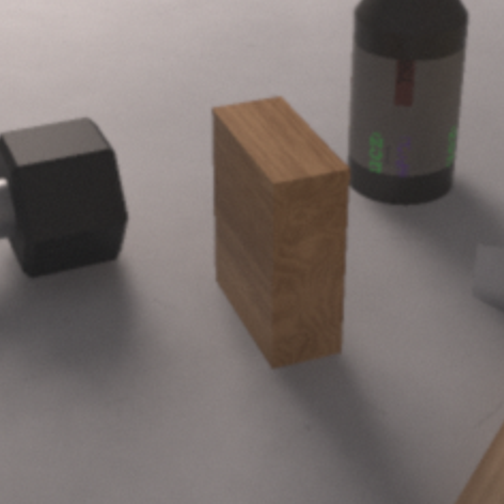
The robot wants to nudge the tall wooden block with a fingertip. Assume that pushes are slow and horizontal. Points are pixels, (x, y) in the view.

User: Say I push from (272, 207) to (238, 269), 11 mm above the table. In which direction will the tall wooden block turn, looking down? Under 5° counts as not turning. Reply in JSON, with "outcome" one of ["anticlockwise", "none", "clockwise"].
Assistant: {"outcome": "anticlockwise"}
